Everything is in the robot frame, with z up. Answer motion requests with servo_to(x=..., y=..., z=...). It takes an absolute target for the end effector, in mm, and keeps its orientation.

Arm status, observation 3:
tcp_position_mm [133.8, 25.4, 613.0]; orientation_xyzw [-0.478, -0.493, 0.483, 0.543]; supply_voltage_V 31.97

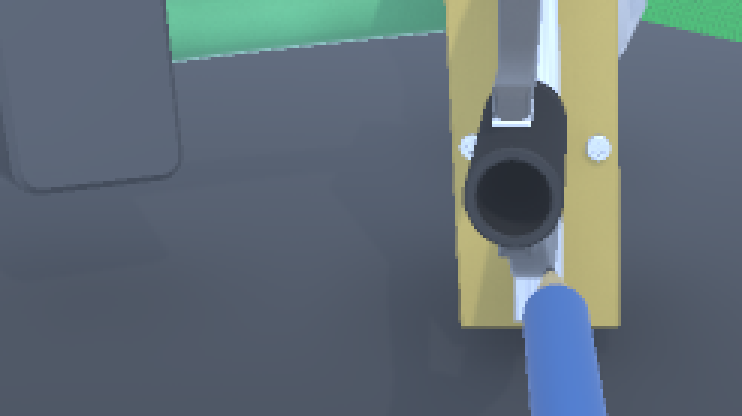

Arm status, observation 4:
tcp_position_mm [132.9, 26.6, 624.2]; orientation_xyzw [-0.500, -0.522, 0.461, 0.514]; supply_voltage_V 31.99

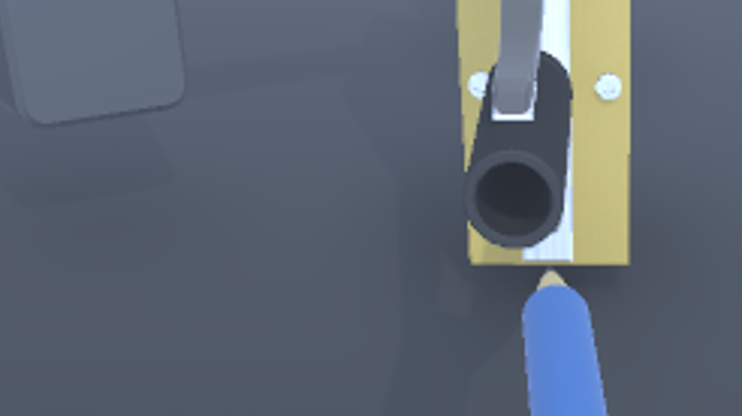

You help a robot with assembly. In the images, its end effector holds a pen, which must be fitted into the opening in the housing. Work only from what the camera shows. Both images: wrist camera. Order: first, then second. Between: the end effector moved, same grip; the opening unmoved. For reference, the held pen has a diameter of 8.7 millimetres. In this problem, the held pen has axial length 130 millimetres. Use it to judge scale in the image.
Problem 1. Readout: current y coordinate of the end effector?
26.6 mm
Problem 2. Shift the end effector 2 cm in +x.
servo_to(x=152.9, y=26.6, z=624.2)
